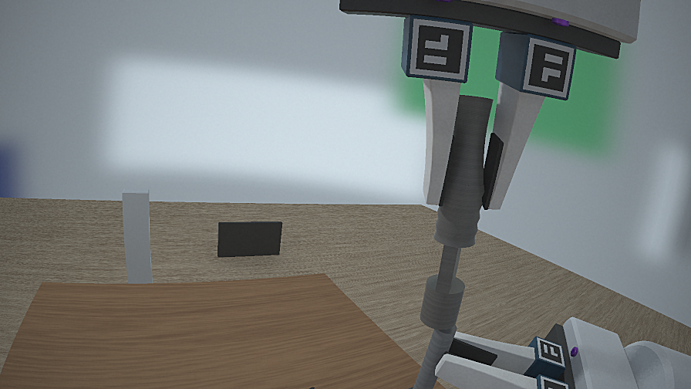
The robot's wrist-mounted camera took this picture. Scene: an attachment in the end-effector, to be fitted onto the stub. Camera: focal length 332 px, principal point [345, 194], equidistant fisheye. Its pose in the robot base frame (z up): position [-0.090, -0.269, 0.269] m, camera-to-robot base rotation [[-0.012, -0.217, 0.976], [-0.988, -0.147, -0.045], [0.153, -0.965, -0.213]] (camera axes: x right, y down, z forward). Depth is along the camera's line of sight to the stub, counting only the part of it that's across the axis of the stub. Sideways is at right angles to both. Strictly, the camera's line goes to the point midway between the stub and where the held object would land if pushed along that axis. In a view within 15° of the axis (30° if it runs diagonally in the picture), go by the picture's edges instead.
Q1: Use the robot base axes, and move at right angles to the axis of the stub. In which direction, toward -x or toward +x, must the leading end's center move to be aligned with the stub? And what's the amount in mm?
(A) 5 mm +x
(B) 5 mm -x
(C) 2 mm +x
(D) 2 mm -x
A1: D
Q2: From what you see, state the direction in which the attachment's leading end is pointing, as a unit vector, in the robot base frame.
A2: [0.05, -0.10, -0.99]
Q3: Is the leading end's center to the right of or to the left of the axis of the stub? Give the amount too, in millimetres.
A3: 4 mm left
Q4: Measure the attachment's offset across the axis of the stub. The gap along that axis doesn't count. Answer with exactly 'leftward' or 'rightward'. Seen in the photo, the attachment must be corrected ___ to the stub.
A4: rightward
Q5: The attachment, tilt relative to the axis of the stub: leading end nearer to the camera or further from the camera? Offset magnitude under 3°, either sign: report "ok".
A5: ok
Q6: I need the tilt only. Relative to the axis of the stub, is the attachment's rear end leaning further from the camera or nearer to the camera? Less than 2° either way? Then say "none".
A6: none
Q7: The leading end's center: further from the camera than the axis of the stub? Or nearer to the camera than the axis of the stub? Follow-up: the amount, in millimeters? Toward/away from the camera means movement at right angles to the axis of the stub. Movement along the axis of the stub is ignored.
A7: 0 mm
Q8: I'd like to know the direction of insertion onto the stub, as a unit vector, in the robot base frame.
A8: [0.10, -0.05, -0.99]
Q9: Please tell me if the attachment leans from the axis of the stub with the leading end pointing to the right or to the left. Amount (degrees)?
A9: 3.8° right
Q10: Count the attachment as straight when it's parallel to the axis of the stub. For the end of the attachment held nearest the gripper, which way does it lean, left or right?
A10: left
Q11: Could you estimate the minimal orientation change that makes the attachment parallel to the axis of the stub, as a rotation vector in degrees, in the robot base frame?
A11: [3, -3, 0]
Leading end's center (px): [438, 318]
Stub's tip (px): [446, 326]
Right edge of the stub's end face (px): [456, 329]
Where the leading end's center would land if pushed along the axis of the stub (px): [436, 323]
